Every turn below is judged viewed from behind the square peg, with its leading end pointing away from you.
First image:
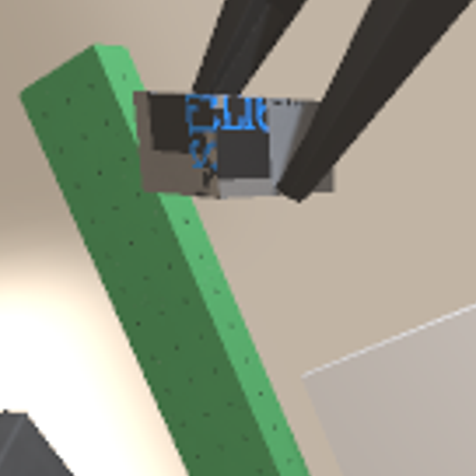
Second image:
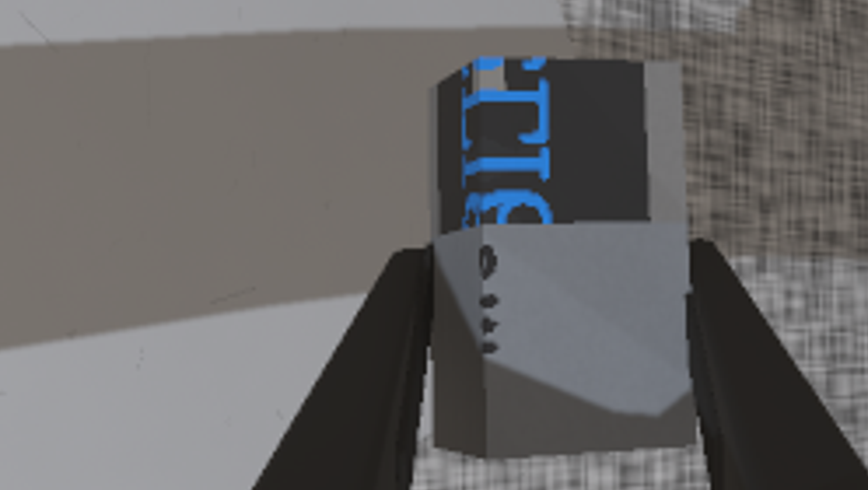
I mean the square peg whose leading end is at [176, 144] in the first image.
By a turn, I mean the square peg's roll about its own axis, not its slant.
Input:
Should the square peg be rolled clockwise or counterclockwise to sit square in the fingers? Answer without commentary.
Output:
counterclockwise
